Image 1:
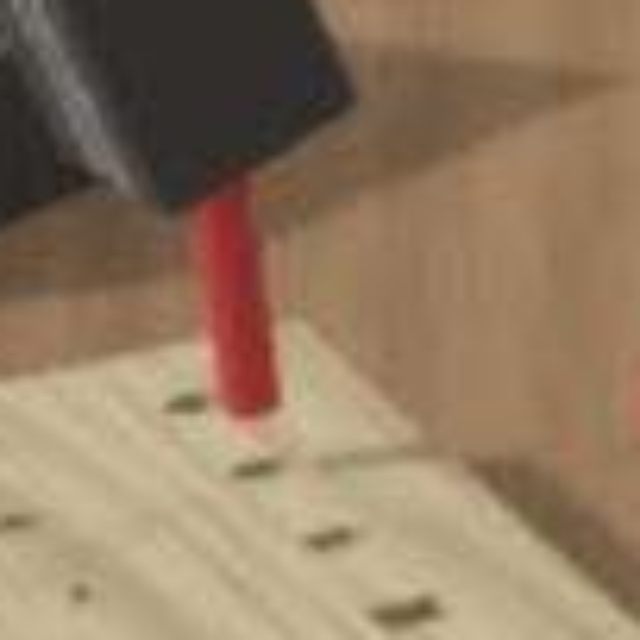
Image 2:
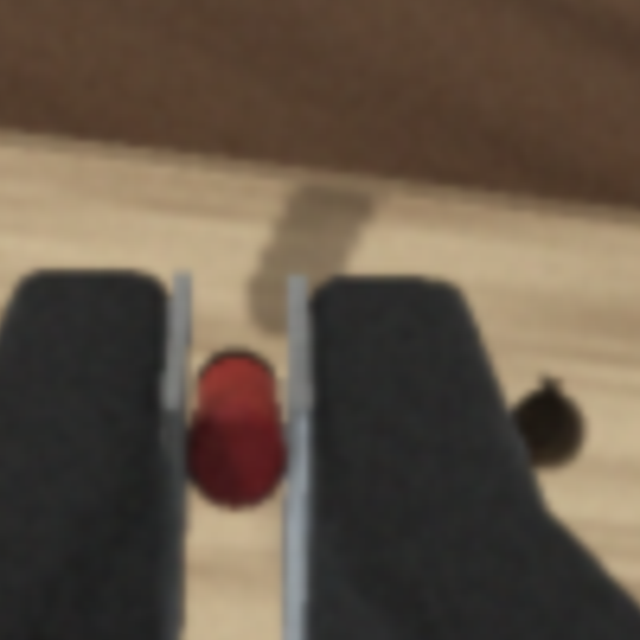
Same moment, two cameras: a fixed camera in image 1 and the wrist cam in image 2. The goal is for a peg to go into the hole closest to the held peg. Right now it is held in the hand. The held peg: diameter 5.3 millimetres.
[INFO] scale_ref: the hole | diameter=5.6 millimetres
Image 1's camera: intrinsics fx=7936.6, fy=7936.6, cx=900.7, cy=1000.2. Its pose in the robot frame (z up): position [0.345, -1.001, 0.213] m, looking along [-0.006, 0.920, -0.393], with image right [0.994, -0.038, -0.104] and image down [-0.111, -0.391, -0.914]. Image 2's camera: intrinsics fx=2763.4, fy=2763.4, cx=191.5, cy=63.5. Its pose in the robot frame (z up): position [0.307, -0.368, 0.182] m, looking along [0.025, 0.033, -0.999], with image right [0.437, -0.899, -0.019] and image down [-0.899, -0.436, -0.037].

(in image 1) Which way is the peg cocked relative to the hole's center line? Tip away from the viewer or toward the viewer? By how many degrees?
0°
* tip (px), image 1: (253, 411)
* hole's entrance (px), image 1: (262, 469)
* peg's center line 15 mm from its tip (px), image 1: (228, 239)
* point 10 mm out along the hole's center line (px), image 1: (245, 355)
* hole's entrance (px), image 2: (236, 390)
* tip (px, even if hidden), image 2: (237, 398)
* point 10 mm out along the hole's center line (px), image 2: (236, 403)
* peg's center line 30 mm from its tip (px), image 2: (236, 446)
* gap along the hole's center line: 5.1 mm
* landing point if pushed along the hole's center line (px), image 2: (237, 392)
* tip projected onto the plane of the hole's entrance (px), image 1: (261, 469)
